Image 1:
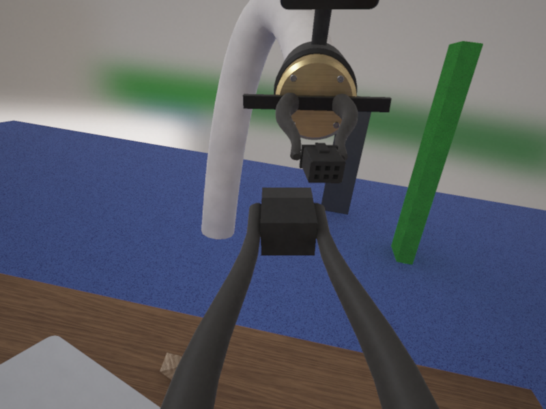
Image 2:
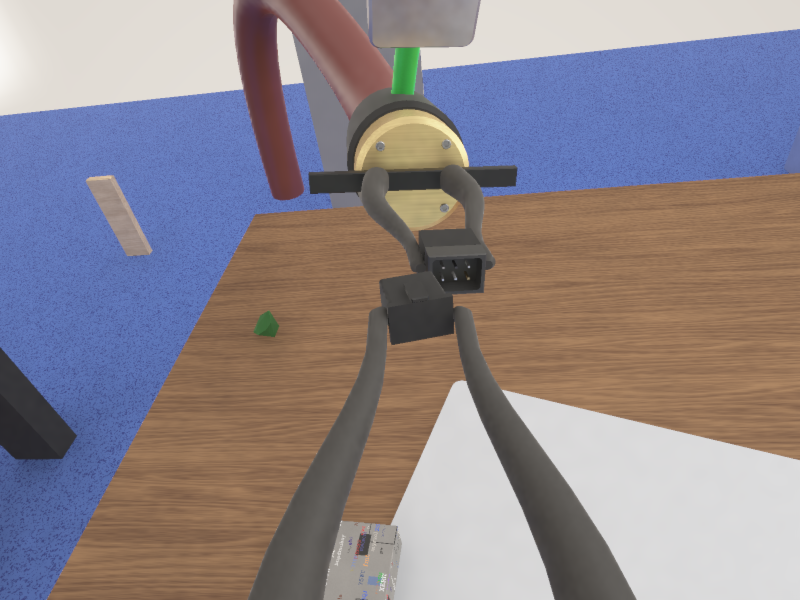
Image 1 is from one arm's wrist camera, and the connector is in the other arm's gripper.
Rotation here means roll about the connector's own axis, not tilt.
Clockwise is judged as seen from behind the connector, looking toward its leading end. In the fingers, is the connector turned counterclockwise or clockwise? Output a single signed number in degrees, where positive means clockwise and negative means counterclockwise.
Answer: -4
